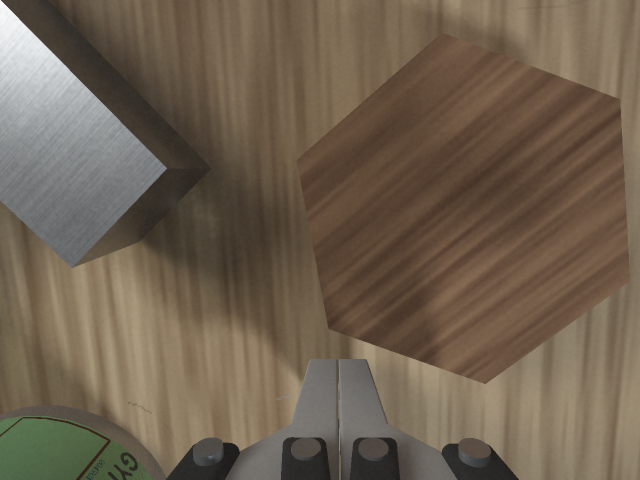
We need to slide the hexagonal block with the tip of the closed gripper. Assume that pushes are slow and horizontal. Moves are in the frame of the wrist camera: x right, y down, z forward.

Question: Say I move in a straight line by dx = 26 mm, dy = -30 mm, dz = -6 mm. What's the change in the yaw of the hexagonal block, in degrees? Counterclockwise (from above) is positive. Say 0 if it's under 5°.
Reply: 25

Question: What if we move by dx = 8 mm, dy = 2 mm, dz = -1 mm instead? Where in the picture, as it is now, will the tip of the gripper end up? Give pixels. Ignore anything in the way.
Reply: (372, 401)

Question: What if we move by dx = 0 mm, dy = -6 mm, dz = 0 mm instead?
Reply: (338, 364)
